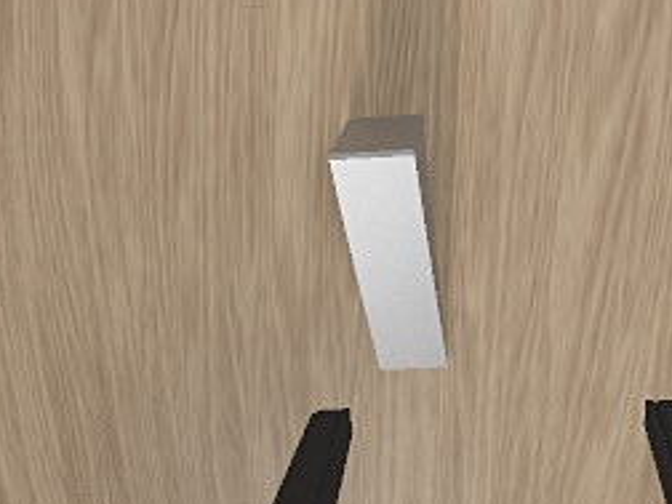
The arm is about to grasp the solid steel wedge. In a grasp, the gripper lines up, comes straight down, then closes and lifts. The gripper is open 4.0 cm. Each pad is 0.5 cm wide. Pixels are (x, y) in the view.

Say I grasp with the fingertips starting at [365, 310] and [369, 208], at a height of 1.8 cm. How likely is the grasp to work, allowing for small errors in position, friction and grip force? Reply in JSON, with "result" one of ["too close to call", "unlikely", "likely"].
{"result": "unlikely"}
